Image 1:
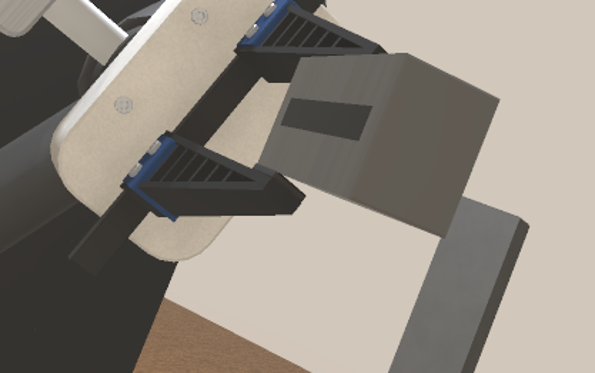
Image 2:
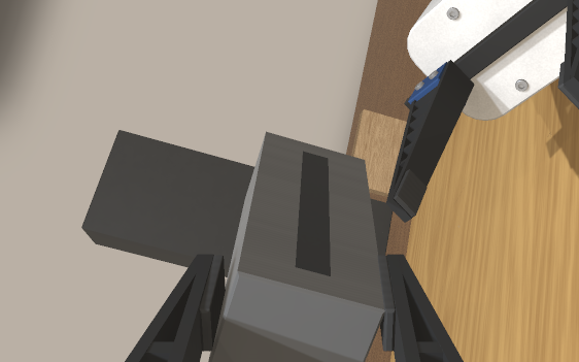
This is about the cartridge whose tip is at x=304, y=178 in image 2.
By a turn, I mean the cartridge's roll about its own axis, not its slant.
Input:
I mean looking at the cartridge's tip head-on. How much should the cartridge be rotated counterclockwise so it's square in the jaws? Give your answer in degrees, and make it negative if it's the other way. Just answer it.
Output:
-17.4
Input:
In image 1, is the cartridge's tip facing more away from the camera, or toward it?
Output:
toward
